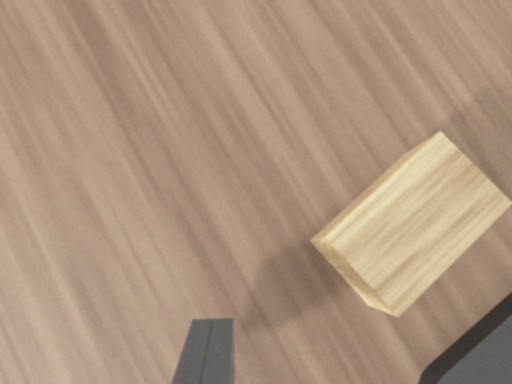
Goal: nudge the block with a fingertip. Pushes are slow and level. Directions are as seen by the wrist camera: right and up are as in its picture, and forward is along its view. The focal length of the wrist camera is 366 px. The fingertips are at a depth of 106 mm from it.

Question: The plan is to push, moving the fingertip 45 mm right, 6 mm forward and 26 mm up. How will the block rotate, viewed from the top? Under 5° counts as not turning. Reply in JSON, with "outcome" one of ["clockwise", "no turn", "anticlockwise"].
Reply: {"outcome": "no turn"}
